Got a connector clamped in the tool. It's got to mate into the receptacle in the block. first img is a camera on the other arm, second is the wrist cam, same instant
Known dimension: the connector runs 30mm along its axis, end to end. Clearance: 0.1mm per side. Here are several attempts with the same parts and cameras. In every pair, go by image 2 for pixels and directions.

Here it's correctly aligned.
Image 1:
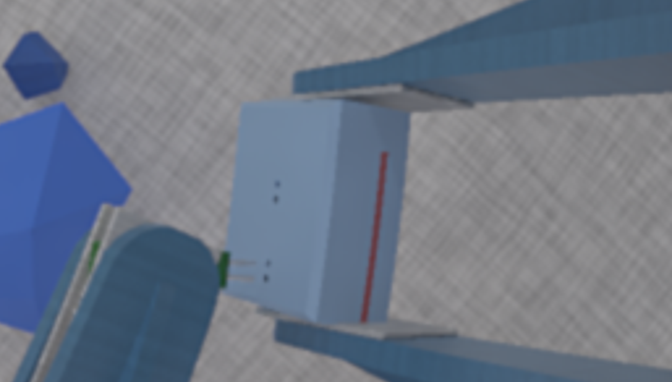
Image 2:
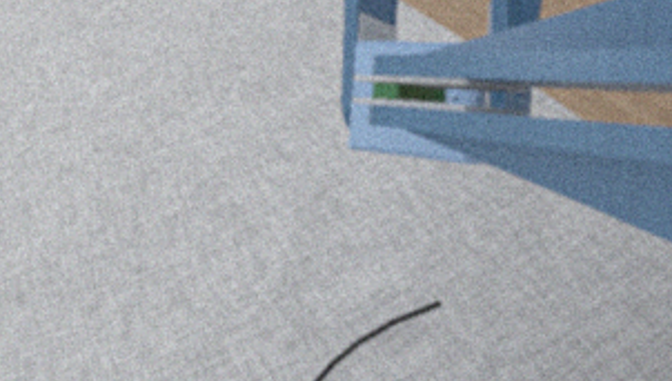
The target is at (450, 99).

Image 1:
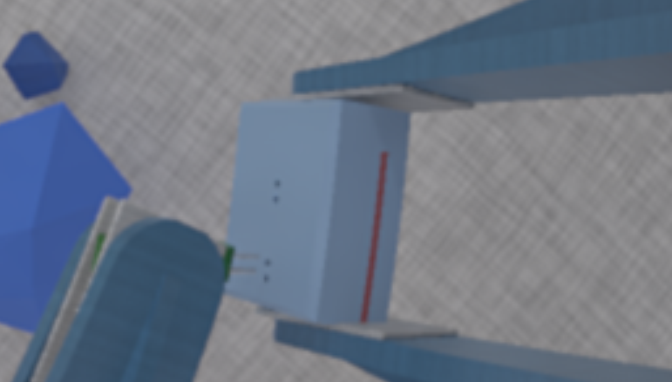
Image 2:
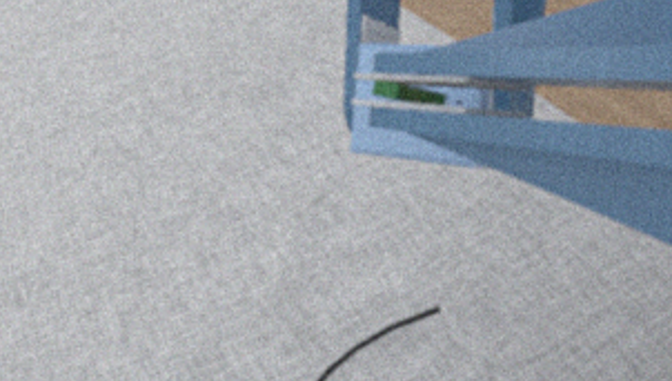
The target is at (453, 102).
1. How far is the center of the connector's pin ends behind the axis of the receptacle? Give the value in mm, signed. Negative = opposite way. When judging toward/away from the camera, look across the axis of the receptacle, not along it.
1.2

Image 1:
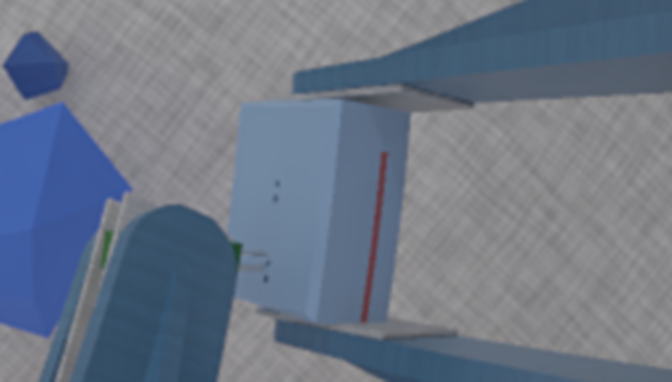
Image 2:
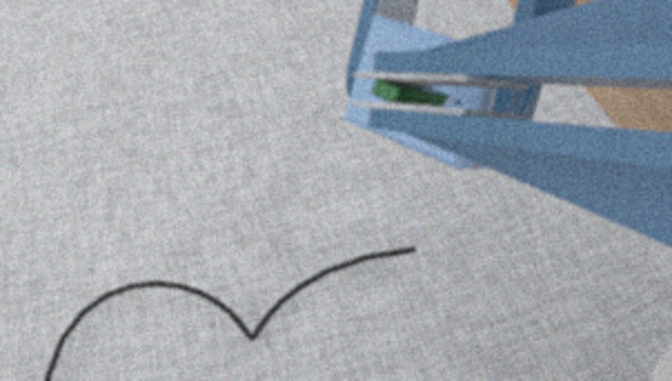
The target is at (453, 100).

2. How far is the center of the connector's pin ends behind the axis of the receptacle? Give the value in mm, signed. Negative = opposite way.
1.7

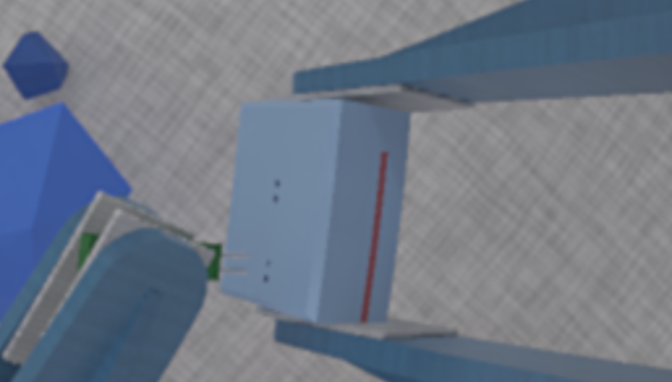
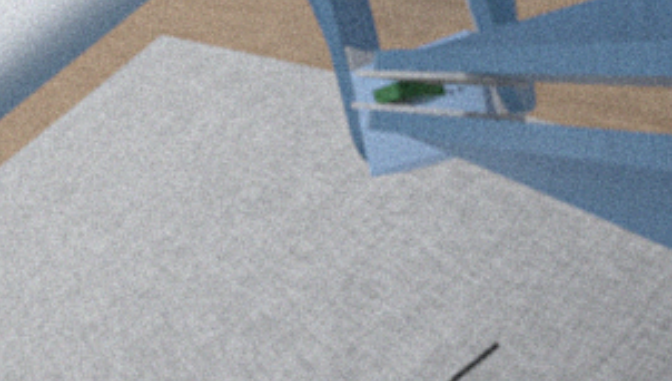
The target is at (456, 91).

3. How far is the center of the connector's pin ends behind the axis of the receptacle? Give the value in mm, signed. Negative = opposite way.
1.0

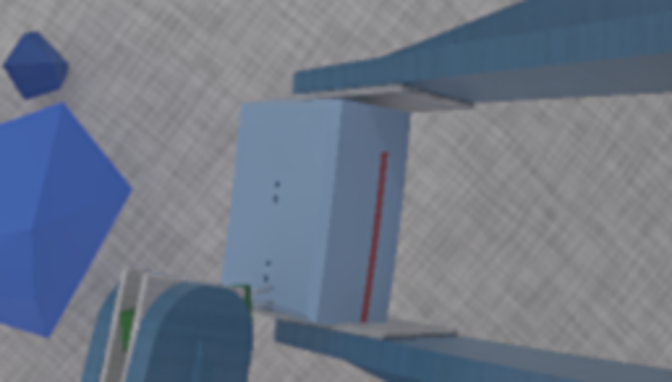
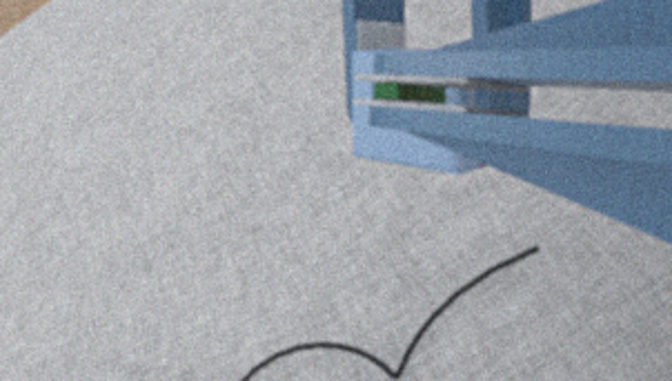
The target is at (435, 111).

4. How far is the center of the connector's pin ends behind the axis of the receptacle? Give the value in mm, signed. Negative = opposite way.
-4.1

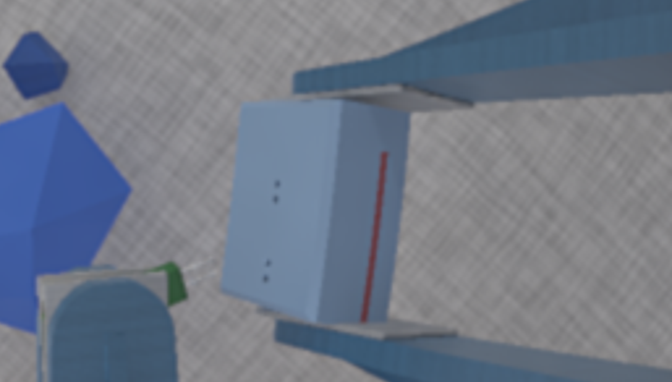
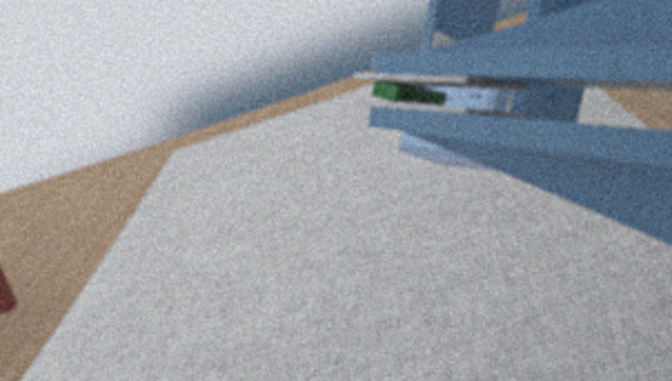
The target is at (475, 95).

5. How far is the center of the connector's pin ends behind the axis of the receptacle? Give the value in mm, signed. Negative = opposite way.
-0.7
